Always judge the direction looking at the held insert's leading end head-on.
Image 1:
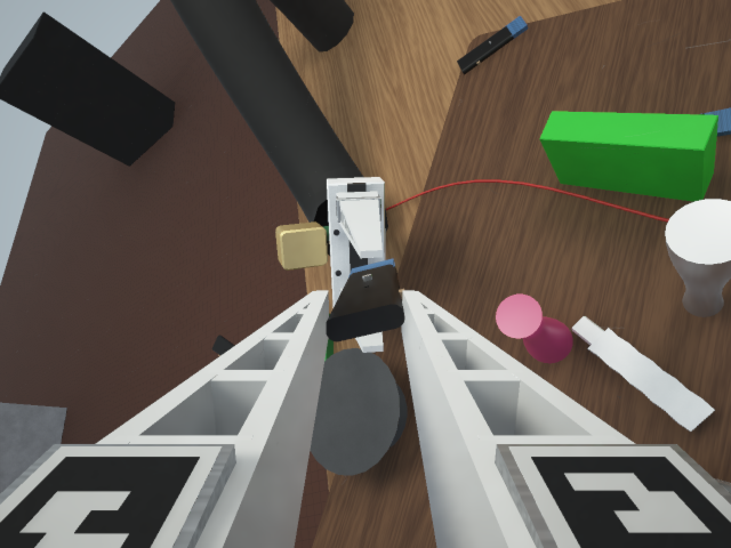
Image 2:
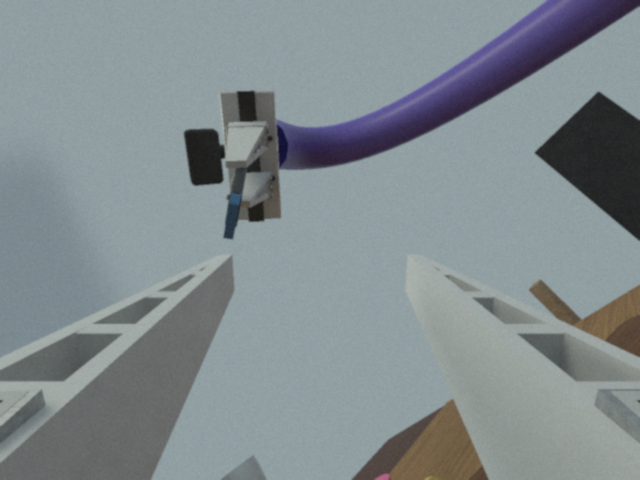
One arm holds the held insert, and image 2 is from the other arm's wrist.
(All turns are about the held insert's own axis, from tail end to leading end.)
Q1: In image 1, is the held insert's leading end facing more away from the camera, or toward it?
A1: away
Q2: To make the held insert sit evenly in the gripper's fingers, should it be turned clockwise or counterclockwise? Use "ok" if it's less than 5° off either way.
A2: counterclockwise
